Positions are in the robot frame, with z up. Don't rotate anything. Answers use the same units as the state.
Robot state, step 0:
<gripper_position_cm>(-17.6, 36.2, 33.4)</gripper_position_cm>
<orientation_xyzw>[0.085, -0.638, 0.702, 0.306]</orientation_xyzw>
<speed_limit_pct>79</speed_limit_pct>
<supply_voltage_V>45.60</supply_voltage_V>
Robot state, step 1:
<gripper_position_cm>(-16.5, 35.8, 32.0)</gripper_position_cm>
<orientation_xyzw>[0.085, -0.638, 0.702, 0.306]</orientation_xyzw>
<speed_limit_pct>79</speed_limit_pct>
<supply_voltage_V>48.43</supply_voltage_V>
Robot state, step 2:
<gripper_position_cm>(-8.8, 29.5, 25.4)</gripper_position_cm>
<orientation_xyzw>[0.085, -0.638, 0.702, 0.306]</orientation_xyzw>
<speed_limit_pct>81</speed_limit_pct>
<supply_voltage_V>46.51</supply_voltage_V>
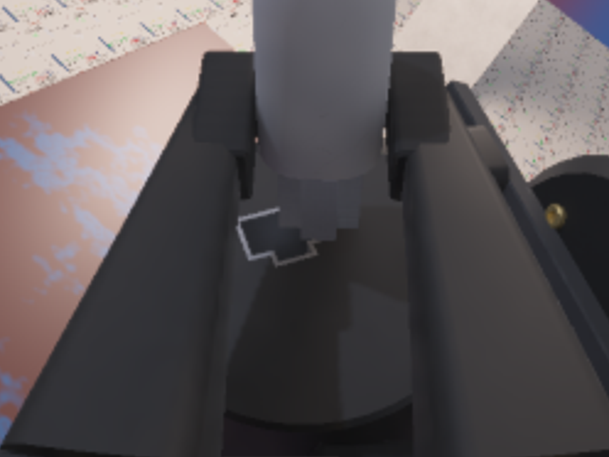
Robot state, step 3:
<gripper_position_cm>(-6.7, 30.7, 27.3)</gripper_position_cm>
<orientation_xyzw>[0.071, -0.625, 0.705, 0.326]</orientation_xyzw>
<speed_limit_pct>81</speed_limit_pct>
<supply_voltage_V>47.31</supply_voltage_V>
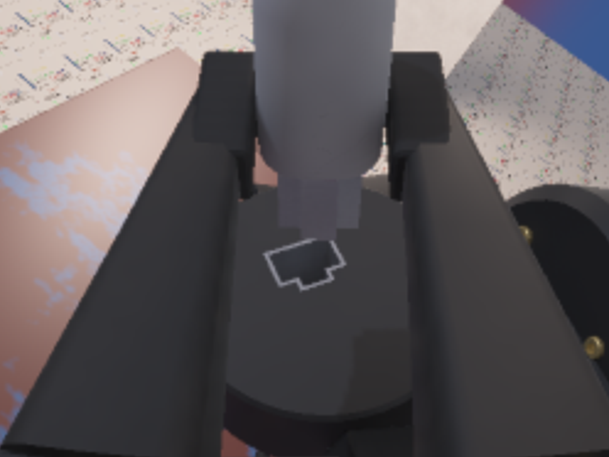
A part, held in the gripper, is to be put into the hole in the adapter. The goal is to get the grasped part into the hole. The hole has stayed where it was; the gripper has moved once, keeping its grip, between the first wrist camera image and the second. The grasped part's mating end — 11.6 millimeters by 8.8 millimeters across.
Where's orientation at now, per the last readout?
[0.071, -0.625, 0.705, 0.326]
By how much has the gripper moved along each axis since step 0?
(10.9, -5.5, -6.1)
